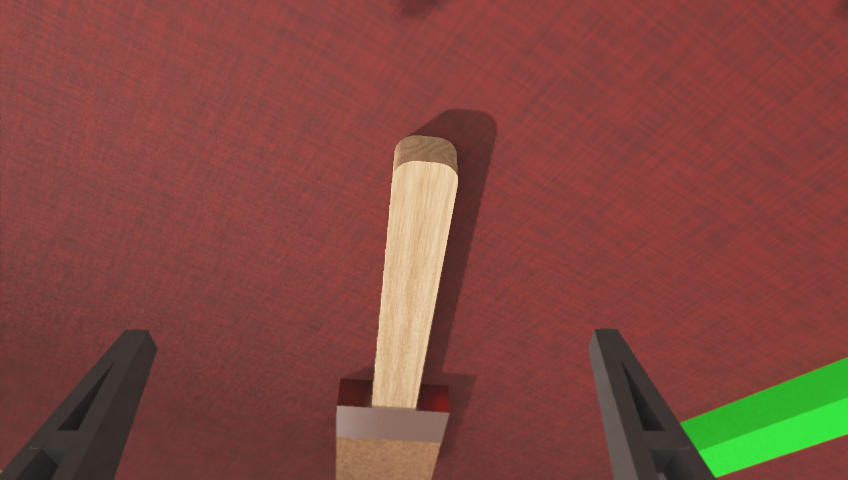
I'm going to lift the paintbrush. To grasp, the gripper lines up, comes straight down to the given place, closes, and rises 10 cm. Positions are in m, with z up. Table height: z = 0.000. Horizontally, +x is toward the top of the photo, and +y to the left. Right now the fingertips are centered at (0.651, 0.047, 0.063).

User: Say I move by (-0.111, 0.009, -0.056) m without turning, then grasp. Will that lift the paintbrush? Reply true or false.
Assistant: true

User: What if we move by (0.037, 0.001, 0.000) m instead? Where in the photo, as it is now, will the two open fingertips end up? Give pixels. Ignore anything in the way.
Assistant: (80, 212) and (626, 210)

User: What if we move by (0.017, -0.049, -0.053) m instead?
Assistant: (385, 136) and (751, 133)

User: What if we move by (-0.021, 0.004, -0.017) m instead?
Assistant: (185, 336) and (548, 335)
